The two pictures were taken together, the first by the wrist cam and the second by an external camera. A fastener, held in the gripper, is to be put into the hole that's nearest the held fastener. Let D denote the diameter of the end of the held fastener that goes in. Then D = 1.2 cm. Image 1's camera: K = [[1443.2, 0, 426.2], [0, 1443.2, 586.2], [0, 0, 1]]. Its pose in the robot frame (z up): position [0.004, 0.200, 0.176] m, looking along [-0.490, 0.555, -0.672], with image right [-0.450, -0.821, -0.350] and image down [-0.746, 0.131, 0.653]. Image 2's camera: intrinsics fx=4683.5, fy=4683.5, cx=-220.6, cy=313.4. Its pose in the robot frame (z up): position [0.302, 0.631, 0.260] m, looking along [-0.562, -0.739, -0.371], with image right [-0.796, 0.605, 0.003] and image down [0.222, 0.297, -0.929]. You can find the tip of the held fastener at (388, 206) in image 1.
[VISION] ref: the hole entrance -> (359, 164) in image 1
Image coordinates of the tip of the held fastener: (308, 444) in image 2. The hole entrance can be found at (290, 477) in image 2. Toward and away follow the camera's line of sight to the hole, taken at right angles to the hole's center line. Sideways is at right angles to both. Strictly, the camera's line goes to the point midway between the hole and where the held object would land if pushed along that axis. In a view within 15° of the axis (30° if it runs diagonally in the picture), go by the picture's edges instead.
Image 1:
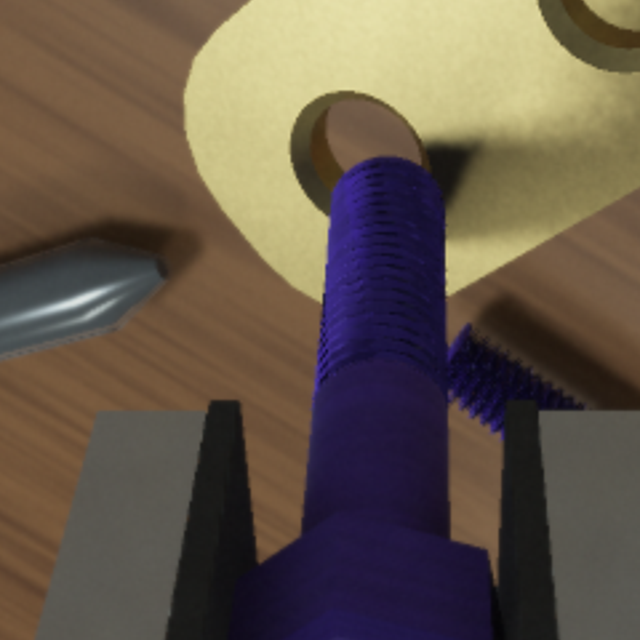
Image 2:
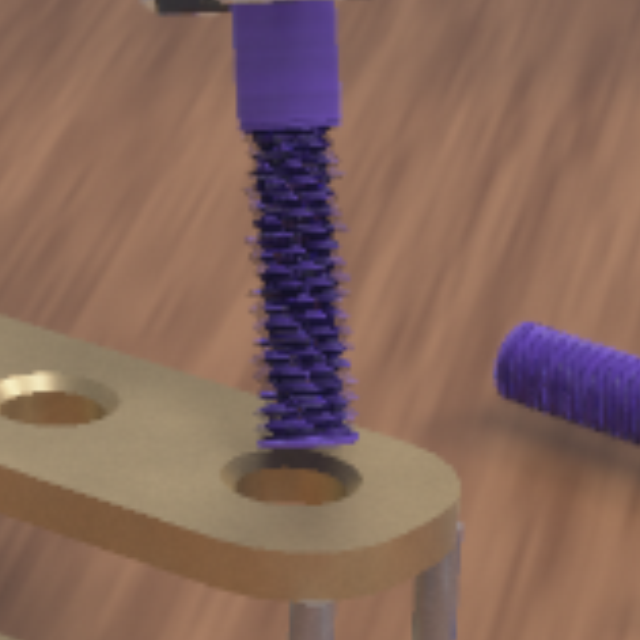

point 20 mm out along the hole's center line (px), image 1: (278, 261)
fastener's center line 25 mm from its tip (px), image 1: (383, 342)
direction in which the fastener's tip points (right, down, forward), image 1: [0.00, -0.69, 0.73]
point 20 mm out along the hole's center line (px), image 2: (298, 311)
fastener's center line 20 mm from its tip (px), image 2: (297, 267)
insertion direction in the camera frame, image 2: [0.00, 0.93, 0.37]
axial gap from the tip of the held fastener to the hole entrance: 2.1 mm
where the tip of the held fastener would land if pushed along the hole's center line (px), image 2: (307, 461)
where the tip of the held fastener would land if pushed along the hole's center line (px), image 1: (395, 196)

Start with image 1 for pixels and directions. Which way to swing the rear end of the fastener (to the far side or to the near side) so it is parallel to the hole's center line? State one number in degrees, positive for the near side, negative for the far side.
-13

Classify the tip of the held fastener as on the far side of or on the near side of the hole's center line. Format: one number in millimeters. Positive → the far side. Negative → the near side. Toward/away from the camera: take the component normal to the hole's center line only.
0.1

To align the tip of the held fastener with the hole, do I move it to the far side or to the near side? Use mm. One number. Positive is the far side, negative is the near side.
-0.1

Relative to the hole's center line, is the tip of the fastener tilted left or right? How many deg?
left, 16°

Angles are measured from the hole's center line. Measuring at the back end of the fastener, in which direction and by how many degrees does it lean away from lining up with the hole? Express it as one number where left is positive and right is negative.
-16°

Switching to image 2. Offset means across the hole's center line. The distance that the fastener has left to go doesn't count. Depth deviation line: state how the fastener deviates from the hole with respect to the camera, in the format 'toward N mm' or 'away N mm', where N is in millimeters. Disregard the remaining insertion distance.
away 4.6 mm

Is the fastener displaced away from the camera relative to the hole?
Yes
